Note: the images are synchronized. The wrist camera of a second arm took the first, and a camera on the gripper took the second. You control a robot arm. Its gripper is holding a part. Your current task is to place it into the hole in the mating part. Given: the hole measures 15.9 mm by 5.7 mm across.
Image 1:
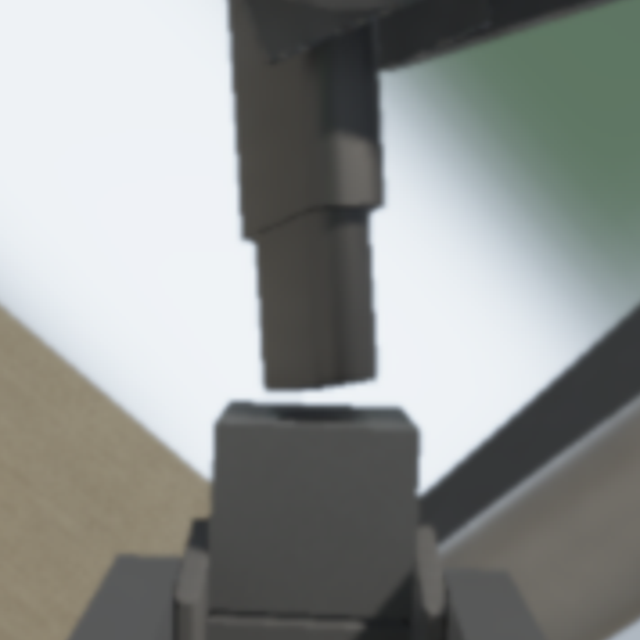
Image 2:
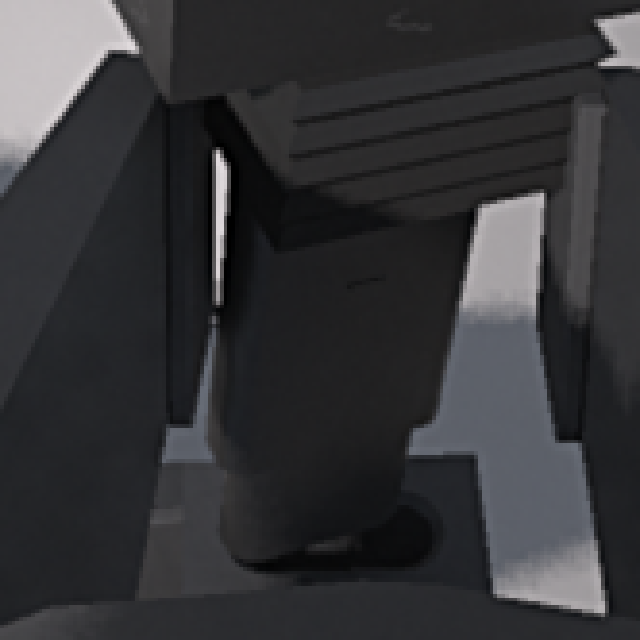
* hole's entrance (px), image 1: (316, 413)
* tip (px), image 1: (318, 388)
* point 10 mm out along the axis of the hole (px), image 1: (322, 275)
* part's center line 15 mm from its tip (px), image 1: (306, 179)
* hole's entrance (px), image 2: (334, 532)
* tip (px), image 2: (308, 520)
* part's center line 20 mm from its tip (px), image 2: (334, 346)
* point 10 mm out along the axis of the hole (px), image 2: (335, 461)
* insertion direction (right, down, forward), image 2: [0.01, 0.72, 0.69]
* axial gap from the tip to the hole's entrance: 2.0 mm
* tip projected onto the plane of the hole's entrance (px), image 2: (308, 533)
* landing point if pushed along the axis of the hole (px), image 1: (317, 415)
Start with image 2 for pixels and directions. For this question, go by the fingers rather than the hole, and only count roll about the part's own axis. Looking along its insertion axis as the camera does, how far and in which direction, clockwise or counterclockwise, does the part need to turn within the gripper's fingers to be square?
It needs to turn 26° clockwise in the fingers.
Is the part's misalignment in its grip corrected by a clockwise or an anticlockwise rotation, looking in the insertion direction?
Clockwise
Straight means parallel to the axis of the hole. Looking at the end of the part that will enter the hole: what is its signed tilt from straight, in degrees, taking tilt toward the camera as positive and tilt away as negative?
6°
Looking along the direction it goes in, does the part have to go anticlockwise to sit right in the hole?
No
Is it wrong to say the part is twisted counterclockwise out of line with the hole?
No
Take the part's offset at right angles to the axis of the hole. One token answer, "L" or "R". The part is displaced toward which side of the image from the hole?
L
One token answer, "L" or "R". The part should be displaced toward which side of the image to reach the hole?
R
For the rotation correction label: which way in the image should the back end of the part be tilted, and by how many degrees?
Left, 5°
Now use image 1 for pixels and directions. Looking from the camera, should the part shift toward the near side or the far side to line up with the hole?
Far side
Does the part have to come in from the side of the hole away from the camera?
No
